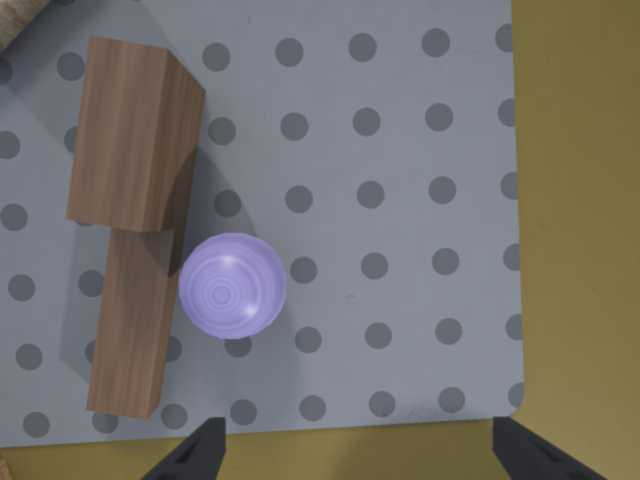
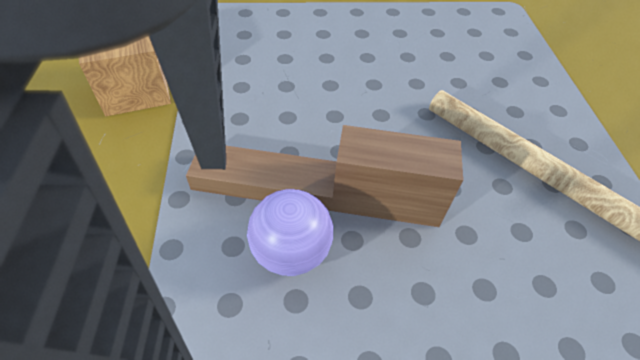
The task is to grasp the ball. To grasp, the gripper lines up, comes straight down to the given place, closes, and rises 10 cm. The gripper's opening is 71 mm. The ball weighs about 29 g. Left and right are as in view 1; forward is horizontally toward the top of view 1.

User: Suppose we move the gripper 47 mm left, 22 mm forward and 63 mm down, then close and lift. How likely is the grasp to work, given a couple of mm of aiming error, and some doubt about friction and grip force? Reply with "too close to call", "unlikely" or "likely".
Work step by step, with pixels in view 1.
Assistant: Open fingertips: (149, 302) and (317, 302)
Their height above the table: 27 mm
Way in: clear.
The fingers overlap it by 18 mm from their tips.
Width at the pads: 43 mm
Once gripped, the pads press on it about 10° from head-on.
Weight: about 29 g
Center of mass: (234, 285), 7 mm horizontally from the middle of where it's gripped
The pads can hold that.
Answer: likely
